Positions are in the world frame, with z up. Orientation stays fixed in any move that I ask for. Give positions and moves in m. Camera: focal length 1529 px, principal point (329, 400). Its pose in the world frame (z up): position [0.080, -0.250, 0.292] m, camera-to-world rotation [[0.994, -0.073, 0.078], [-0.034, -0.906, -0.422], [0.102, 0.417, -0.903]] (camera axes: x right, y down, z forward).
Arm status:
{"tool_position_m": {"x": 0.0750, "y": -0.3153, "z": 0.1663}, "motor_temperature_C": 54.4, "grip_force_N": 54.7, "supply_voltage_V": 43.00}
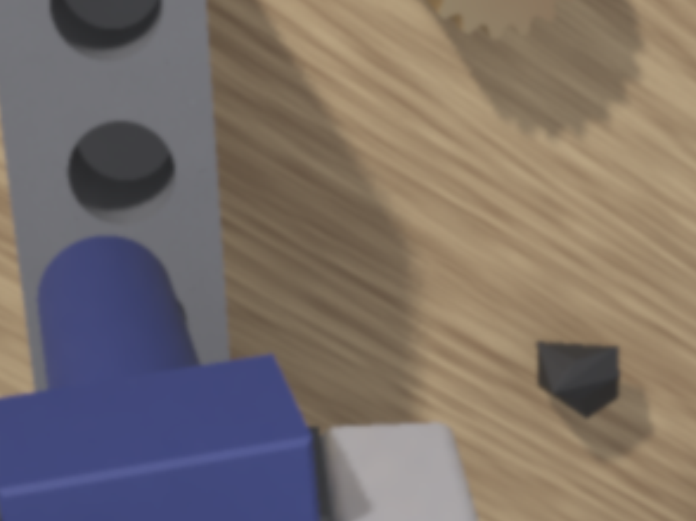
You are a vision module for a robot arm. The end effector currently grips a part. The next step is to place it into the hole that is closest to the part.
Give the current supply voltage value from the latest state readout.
43.00 V

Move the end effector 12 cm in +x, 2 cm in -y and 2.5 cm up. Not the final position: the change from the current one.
{"x": 0.1200, "y": -0.0200, "z": 0.0250}
